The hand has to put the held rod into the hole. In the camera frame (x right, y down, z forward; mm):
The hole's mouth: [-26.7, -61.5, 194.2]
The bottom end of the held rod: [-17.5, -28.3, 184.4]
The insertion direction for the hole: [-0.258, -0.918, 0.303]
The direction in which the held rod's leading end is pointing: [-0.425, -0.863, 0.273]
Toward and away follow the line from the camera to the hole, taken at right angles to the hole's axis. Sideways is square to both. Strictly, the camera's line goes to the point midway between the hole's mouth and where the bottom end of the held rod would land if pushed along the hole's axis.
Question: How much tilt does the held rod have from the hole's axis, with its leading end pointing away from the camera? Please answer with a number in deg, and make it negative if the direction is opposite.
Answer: -1
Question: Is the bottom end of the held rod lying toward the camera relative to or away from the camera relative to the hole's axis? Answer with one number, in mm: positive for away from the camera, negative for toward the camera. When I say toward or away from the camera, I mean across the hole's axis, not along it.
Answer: +1.1
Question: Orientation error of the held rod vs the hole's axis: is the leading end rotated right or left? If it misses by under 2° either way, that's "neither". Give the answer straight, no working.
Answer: Left
